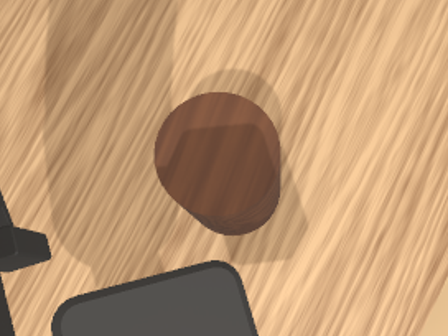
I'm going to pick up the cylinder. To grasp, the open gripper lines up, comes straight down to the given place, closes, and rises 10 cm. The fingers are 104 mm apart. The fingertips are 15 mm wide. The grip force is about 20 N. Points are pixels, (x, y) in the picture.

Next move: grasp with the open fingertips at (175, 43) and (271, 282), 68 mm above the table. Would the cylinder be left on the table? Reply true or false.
false
